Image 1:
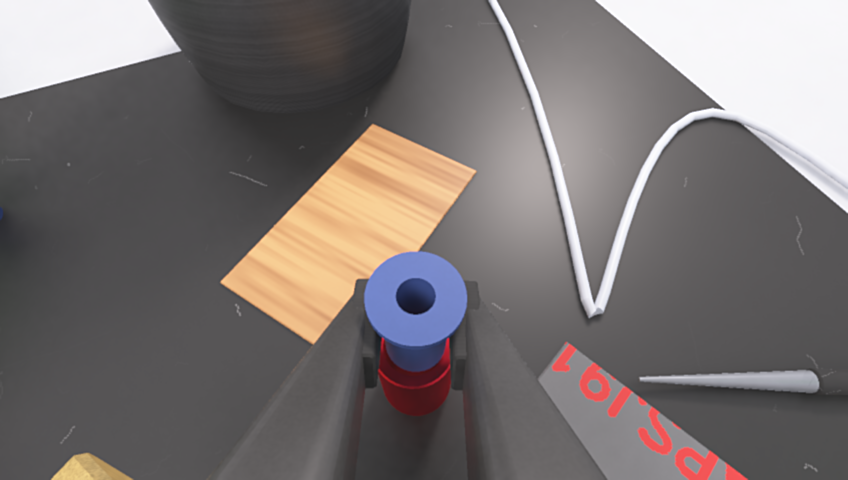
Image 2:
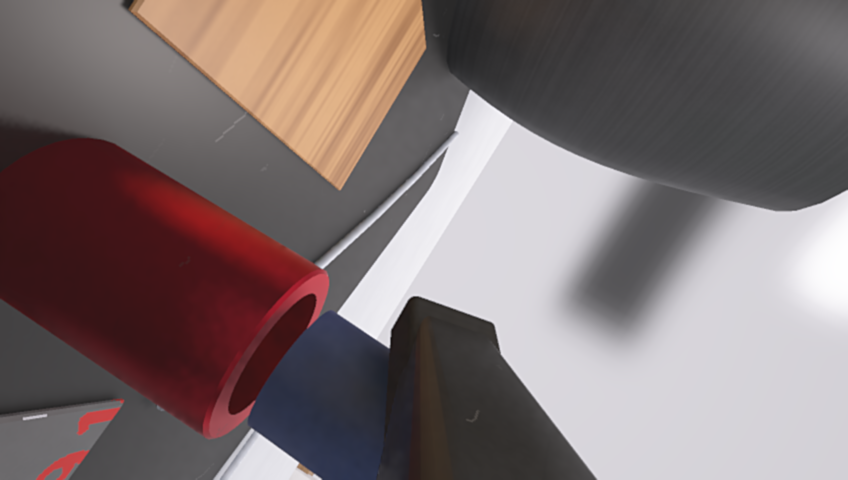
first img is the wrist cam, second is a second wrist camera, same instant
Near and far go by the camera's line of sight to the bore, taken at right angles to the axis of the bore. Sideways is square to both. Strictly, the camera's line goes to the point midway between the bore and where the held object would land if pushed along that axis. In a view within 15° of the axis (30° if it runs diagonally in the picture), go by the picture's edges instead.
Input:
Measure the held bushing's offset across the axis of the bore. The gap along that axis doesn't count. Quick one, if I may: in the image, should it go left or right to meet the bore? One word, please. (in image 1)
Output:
left
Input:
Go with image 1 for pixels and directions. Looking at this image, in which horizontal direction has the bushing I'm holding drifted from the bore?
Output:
To the right.
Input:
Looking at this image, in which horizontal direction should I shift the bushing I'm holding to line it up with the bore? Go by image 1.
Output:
To the left.
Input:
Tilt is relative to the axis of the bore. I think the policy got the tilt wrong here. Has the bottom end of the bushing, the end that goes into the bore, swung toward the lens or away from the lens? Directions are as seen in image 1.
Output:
away
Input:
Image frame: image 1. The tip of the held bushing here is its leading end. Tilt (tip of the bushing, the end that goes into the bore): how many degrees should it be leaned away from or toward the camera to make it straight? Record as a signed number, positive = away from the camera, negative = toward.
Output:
-2°
